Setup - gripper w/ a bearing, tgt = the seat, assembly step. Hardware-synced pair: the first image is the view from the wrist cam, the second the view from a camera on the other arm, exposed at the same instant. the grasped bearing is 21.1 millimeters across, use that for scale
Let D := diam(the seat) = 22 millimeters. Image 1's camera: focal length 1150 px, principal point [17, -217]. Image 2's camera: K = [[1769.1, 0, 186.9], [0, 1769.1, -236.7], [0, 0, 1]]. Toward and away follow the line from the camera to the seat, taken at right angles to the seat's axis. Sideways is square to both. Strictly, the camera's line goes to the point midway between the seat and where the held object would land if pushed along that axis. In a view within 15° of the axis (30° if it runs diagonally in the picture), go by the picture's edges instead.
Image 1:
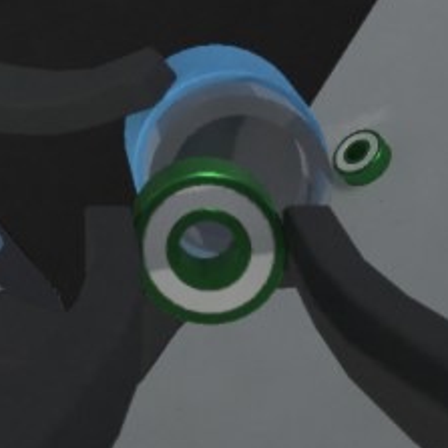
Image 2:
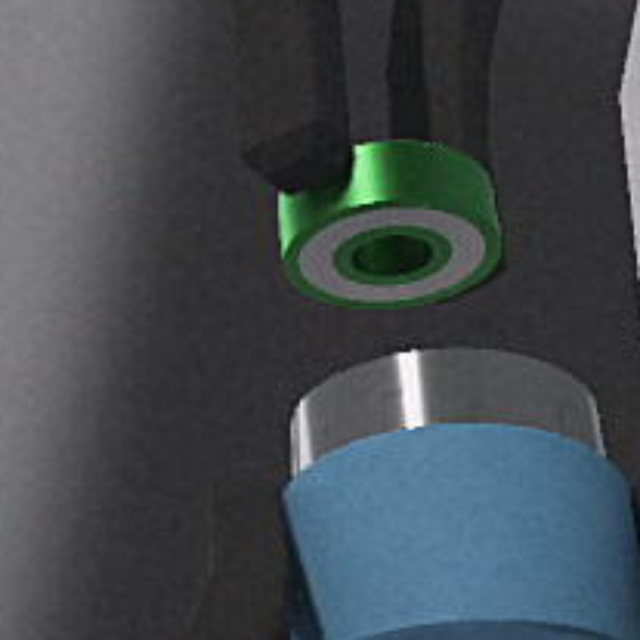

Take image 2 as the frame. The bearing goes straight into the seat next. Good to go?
Not yet. Tilt the bearing's tail end 3° further from the camera, pivoting on its leading end. Move the bearing 3.1 mm to the right and 7.1 mm further from the camera. Then slide it straight in.
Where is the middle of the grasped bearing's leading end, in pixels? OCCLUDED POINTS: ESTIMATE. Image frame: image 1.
[204, 230]
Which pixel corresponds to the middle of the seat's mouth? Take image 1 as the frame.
[240, 185]
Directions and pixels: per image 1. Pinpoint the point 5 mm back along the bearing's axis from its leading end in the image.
[207, 245]
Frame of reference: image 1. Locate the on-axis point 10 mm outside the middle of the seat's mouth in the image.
[253, 212]
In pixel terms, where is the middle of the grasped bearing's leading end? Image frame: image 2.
[391, 256]
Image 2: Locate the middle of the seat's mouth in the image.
[442, 425]
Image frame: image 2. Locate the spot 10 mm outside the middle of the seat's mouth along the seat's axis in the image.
[432, 327]
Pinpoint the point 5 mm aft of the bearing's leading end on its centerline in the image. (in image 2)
[385, 210]
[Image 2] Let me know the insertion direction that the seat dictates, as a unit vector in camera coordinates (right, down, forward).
[0.00, 0.68, -0.73]
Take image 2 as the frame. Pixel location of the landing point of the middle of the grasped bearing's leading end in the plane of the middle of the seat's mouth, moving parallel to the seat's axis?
[404, 390]
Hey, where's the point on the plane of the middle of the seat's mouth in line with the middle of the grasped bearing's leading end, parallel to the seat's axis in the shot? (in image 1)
[190, 192]
